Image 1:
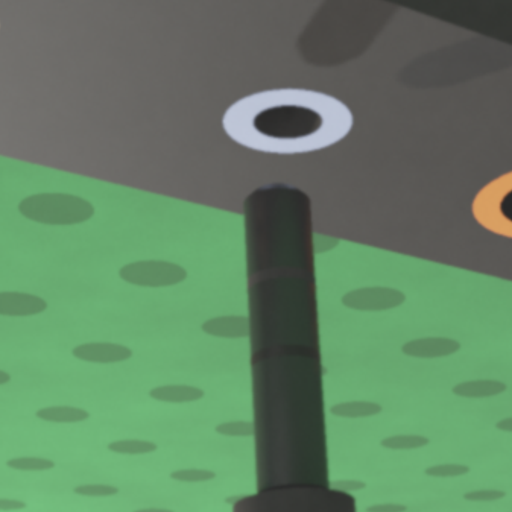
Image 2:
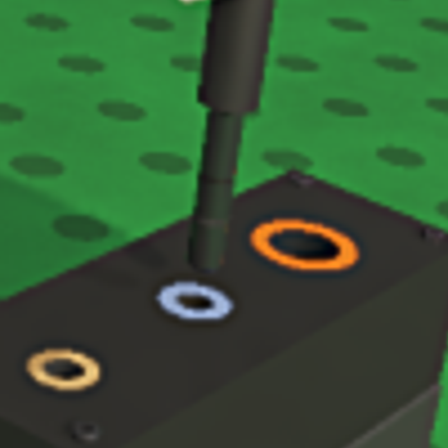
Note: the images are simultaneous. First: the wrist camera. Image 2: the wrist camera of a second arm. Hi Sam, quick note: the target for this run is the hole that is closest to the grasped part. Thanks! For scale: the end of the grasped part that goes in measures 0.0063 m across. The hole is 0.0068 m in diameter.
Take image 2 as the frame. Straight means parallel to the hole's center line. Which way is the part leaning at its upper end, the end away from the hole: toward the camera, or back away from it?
Back away from it

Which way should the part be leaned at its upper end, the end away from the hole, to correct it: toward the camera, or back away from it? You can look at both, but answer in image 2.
Toward the camera

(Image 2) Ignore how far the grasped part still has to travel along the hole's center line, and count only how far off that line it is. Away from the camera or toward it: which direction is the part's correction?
Away from the camera.

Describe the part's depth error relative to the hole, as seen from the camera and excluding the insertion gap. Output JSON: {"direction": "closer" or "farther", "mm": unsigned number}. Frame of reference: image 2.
{"direction": "closer", "mm": 1.2}

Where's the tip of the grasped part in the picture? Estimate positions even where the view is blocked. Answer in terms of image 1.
(276, 194)

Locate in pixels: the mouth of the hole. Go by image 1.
(287, 121)

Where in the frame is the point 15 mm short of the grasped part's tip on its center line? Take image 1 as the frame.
(284, 342)

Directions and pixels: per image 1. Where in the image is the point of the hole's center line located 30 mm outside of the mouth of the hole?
(293, 421)

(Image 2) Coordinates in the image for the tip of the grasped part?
(203, 266)

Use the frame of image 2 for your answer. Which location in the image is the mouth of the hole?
(194, 301)

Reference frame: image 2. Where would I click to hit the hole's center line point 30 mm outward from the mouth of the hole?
(220, 142)

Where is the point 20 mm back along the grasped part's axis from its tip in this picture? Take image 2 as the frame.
(219, 158)

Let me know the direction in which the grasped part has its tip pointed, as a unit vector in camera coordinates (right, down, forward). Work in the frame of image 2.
[-0.14, 0.95, 0.29]

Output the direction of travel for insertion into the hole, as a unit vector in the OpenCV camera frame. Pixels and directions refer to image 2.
[-0.16, 0.93, 0.32]

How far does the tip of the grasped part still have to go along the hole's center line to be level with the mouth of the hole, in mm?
7.5 mm

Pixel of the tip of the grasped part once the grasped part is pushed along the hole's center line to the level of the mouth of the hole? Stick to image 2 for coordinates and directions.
(197, 305)

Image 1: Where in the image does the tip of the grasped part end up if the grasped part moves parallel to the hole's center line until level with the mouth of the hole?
(275, 124)

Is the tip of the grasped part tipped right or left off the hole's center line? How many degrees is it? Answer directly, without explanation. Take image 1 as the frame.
2 deg left

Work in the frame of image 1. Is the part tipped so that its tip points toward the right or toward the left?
Its tip points toward the left.
